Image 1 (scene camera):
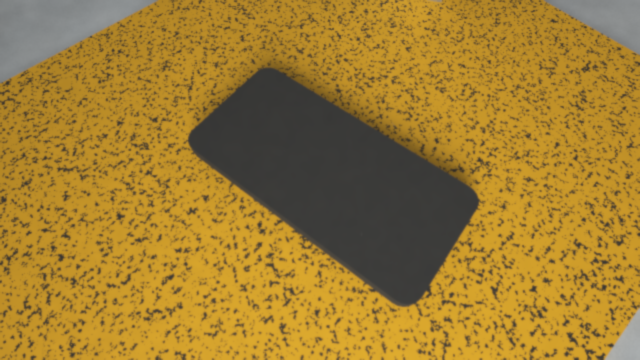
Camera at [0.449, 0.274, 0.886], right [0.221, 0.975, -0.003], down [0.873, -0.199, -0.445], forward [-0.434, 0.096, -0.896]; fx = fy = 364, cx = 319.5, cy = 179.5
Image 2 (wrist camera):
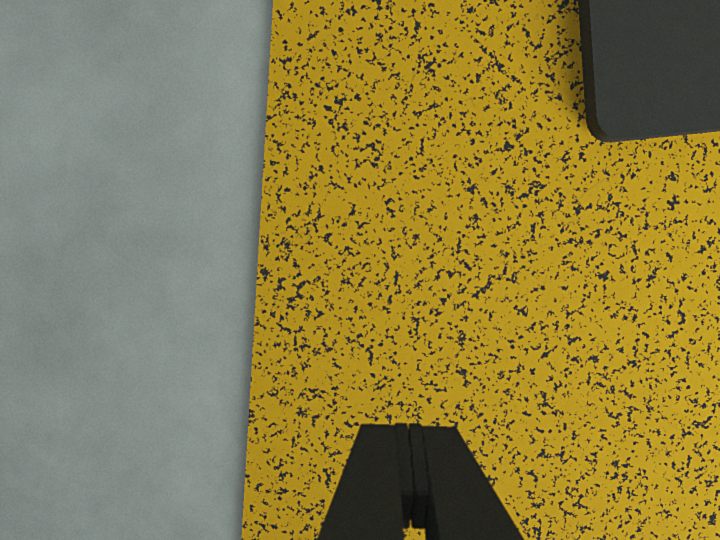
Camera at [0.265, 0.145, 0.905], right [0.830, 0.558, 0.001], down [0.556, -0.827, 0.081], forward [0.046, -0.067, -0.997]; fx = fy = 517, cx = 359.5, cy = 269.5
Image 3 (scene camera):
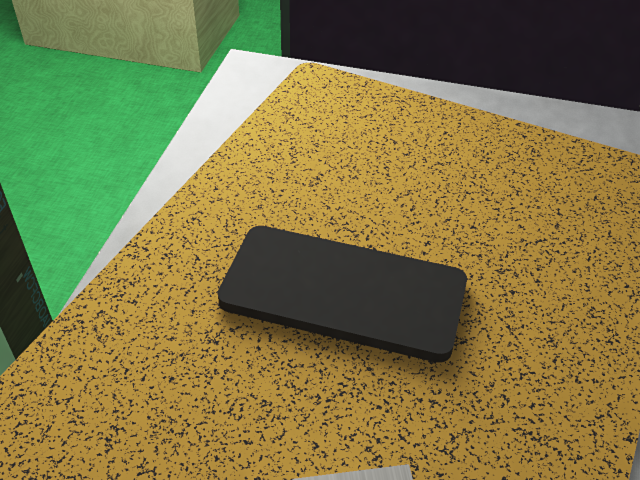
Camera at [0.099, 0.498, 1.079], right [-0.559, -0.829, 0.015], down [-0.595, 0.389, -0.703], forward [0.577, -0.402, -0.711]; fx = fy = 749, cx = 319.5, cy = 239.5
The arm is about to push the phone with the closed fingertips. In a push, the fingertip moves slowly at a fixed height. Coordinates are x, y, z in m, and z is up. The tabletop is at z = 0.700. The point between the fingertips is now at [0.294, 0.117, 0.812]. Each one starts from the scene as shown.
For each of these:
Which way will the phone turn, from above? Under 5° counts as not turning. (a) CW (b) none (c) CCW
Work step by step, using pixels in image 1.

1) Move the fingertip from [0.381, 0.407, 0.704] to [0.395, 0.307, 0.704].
Center of mass: [326, 170]
Path: [524, 171] to [359, 232]
Looking along the push, its line passes 0.040 m left of the center of mass.
Pushing on the left turns it clockwise.
Answer: a

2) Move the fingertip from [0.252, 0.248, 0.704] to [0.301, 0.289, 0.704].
Center of mass: [326, 170]
Path: [219, 52] to [292, 98]
Looking along the push, its line passes 0.028 m left of the center of mass.
Pushing on the left turns it clockwise.
Answer: a
